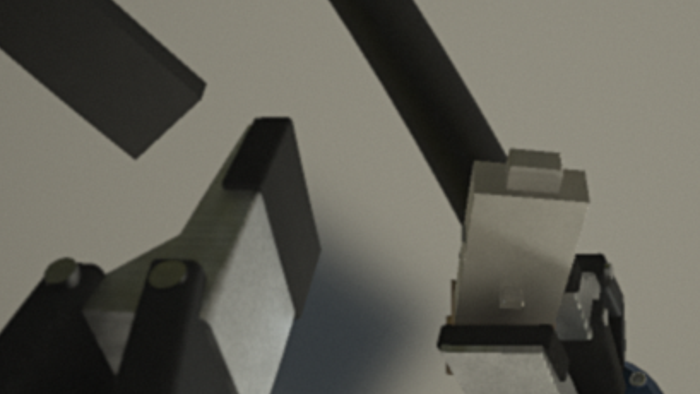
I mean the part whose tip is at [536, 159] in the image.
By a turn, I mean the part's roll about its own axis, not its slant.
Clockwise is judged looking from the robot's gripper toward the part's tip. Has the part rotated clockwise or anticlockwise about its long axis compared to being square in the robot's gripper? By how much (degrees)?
11° clockwise
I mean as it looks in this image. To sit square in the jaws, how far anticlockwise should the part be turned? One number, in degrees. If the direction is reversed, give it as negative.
-11
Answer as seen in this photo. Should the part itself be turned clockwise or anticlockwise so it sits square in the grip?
Clockwise
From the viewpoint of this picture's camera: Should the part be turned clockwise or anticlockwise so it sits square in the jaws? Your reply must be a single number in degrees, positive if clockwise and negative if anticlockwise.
11
